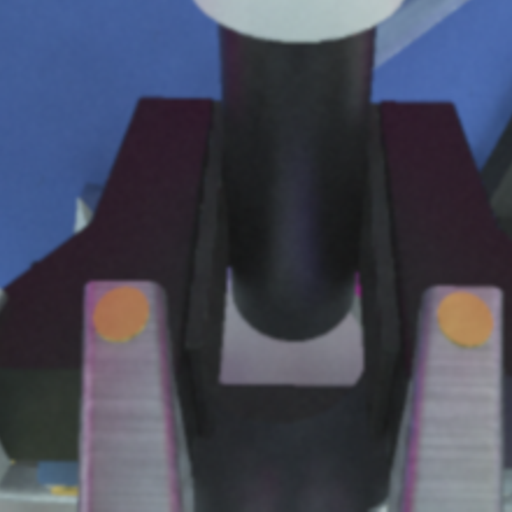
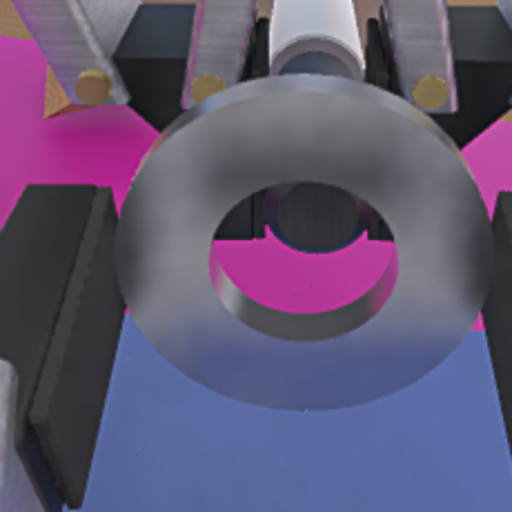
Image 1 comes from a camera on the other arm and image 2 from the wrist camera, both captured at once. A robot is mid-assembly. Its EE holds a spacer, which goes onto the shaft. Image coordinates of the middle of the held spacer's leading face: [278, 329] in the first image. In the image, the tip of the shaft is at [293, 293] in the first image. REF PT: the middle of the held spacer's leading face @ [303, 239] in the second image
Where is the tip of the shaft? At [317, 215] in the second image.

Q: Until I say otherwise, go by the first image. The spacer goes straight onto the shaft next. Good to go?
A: Yes. It's lined up and straight, so guide it straight on.
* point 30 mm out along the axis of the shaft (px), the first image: [291, 427]
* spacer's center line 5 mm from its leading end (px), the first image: [278, 353]
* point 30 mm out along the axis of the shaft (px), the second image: [321, 387]
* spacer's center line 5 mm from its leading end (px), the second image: [303, 263]
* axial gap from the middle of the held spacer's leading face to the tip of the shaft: 6.3 mm
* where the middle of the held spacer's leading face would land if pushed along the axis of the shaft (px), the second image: [303, 211]
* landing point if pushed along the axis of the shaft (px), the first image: [277, 298]
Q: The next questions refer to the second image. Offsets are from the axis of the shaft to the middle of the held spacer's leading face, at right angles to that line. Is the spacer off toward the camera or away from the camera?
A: toward the camera
